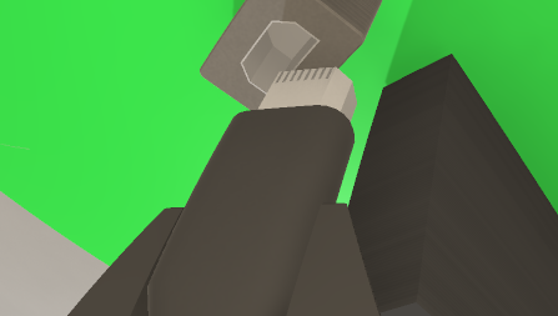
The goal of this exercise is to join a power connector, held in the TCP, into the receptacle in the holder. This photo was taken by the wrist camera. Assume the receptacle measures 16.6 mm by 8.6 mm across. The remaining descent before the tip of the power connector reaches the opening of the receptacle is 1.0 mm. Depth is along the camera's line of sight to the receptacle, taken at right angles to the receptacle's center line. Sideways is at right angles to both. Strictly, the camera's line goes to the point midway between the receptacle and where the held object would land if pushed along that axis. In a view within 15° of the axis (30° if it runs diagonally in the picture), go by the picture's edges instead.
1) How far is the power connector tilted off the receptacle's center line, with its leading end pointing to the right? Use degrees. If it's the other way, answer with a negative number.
0
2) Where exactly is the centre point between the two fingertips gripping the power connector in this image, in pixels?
(256, 216)
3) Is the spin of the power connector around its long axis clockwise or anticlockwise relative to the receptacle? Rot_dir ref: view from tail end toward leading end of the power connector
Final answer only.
Clockwise
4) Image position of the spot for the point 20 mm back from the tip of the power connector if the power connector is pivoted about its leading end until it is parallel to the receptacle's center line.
(280, 157)
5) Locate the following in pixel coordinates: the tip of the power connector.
(312, 87)
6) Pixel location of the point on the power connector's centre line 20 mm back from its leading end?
(280, 157)
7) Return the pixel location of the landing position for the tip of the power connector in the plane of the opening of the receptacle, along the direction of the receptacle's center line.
(314, 84)
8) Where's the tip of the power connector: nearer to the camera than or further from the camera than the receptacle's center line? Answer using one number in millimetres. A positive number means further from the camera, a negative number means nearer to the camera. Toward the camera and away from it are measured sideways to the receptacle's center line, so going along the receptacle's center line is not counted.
+1.3
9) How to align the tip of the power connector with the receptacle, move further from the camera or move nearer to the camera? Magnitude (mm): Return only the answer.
1.3 mm nearer
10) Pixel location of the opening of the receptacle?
(274, 56)
